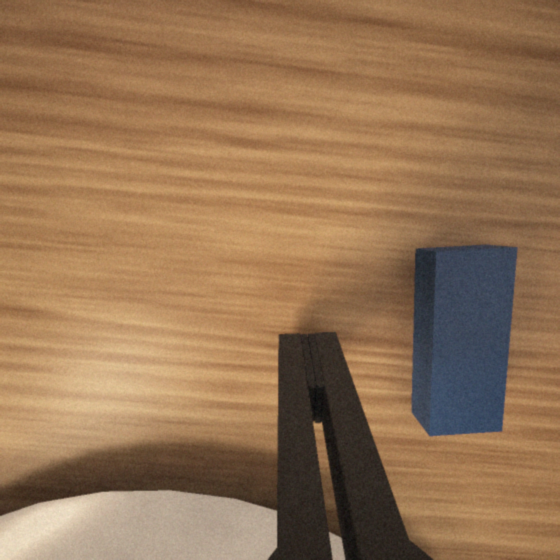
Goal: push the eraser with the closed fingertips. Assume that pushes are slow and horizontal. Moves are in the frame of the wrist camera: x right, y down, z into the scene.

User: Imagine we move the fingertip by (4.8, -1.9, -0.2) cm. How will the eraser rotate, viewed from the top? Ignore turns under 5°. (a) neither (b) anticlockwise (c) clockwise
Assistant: c
